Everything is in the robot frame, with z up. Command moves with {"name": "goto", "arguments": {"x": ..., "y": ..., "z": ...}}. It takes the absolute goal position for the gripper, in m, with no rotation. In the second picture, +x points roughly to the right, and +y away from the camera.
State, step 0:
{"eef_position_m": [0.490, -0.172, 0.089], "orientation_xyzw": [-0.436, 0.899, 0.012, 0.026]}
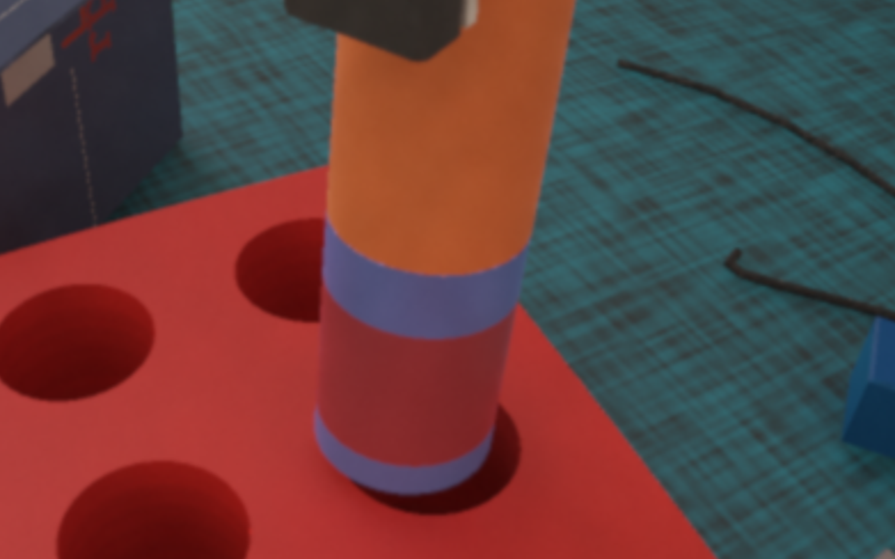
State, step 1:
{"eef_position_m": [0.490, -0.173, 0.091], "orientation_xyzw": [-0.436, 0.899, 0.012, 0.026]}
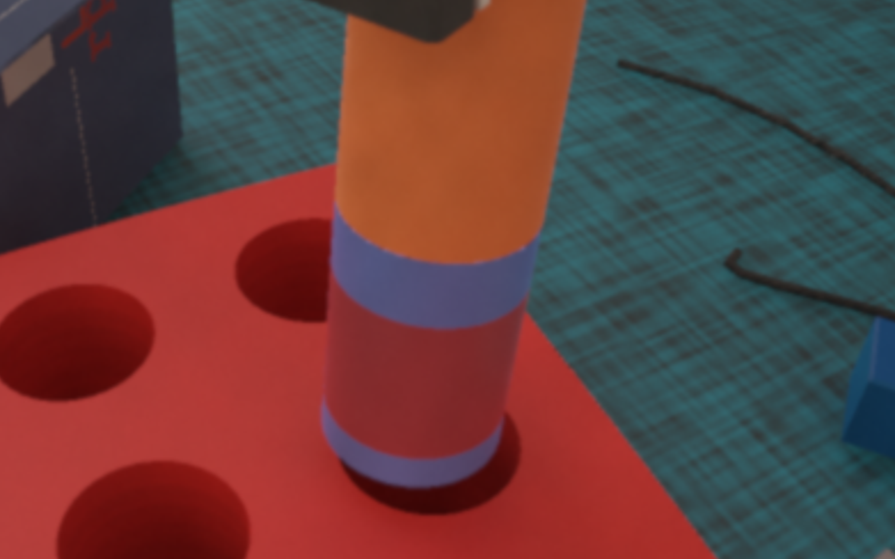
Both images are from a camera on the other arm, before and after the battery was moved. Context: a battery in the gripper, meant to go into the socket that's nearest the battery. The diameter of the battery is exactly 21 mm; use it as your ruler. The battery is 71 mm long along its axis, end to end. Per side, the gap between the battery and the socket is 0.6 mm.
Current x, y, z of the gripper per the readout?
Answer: [0.490, -0.173, 0.091]

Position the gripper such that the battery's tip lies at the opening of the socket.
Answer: {"name": "goto", "arguments": {"x": 0.492, "y": -0.173, "z": 0.088}}

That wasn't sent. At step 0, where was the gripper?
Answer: [0.490, -0.172, 0.089]
